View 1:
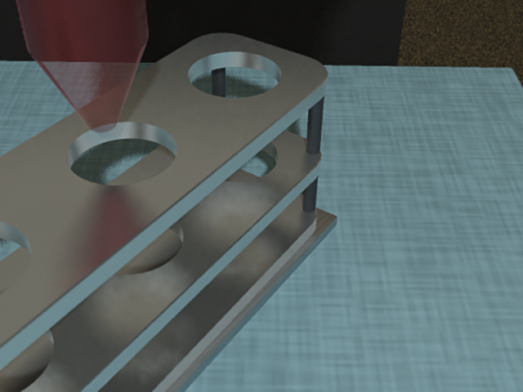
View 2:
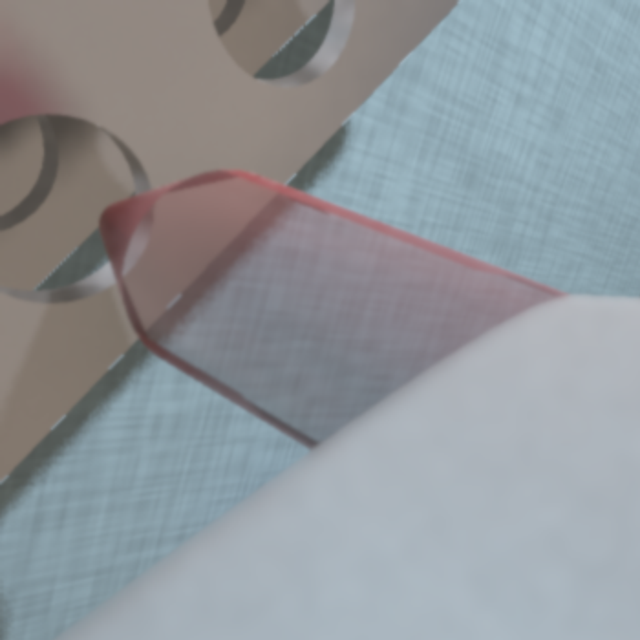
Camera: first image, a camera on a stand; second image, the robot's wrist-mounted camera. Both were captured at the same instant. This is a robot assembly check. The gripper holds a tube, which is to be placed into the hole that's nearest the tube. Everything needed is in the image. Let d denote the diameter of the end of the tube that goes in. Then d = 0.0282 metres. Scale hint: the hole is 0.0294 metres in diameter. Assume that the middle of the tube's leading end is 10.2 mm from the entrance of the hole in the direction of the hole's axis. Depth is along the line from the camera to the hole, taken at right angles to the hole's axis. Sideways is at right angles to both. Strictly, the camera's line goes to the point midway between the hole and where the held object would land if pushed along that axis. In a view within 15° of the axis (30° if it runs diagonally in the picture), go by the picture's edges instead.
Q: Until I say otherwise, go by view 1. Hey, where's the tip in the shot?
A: x=102, y=124
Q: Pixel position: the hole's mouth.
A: x=122, y=151
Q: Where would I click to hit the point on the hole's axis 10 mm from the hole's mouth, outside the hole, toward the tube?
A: x=118, y=120
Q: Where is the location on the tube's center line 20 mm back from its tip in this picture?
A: x=91, y=56
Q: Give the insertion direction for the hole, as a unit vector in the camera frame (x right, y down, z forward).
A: [-0.01, 0.78, 0.62]
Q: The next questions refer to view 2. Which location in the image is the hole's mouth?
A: x=59, y=213
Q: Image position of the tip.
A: x=122, y=224
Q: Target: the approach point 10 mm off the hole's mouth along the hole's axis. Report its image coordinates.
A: x=94, y=235
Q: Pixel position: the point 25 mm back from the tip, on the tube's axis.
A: x=224, y=274
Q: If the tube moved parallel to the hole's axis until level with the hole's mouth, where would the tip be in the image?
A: x=87, y=202
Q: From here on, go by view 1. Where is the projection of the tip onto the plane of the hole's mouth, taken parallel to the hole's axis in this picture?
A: x=107, y=156
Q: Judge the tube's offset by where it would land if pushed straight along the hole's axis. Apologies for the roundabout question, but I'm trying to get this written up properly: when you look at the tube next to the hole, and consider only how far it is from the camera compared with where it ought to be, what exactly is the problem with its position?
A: It's too close to the camera
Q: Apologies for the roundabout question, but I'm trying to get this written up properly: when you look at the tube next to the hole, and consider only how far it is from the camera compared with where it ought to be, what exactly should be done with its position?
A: Move it farther from the camera
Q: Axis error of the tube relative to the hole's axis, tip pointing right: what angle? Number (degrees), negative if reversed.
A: 0.9
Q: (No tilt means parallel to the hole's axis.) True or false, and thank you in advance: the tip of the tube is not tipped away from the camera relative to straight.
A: False
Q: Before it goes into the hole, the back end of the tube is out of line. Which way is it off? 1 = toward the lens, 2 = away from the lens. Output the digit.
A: 1
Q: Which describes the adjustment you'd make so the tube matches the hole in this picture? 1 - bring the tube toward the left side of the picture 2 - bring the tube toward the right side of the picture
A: 2
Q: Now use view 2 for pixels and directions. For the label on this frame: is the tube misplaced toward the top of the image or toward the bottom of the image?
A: Top
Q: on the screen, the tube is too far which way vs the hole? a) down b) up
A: b
